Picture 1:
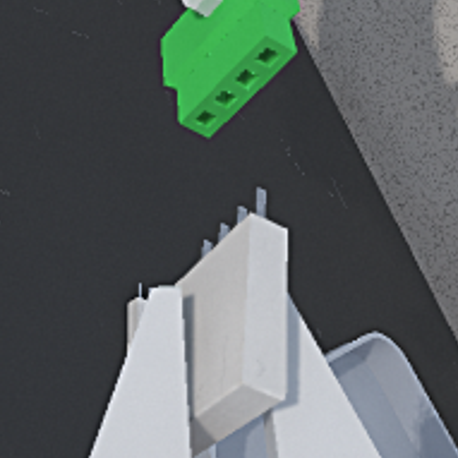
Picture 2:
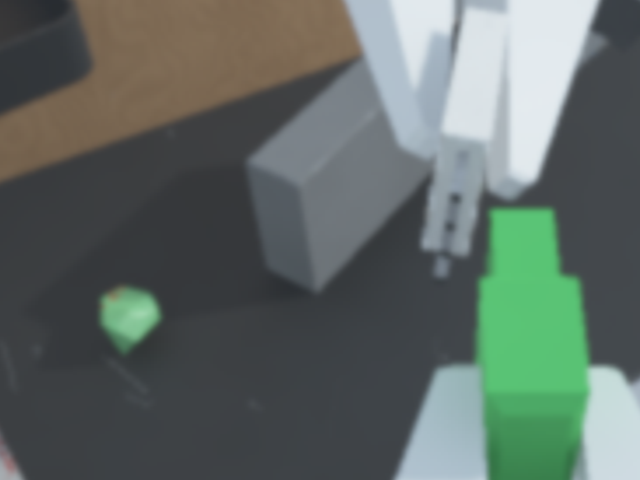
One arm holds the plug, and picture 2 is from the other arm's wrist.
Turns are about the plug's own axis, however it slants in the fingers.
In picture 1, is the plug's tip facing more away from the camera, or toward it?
Away
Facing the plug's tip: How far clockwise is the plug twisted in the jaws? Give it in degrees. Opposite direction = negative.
-29
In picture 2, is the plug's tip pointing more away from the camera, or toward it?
Toward
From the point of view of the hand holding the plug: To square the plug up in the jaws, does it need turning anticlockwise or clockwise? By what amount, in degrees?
Anticlockwise, 29°
